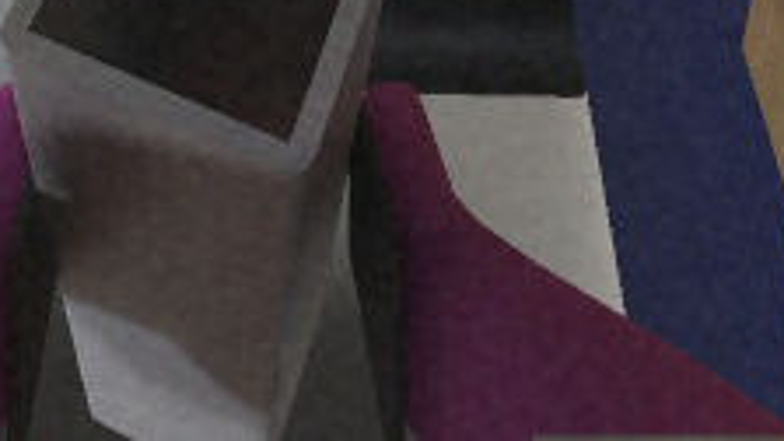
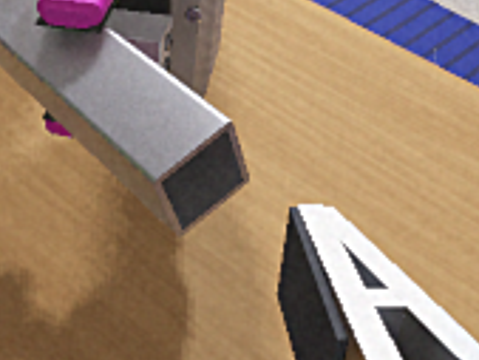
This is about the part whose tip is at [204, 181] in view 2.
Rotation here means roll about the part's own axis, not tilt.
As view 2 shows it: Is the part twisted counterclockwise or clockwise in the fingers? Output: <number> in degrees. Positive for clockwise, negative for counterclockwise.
-22.8
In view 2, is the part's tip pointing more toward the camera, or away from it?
toward
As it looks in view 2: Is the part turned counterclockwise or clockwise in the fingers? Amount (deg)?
22.8 deg counterclockwise
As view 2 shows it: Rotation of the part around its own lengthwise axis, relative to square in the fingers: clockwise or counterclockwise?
counterclockwise
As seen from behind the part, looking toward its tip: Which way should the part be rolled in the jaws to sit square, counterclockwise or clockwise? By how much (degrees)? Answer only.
22.8 deg counterclockwise
